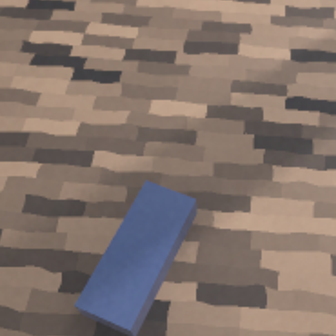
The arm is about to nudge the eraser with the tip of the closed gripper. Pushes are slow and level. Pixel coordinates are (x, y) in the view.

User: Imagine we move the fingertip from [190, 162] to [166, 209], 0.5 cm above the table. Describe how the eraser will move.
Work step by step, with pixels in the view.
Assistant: In the view, it goes mostly down.
The center of mass is at [140, 255].
The push's line passes through the center of mass.
Pushing down, through the center of mass, slides it with almost no turn.
Answer: It slides along with almost no turn.
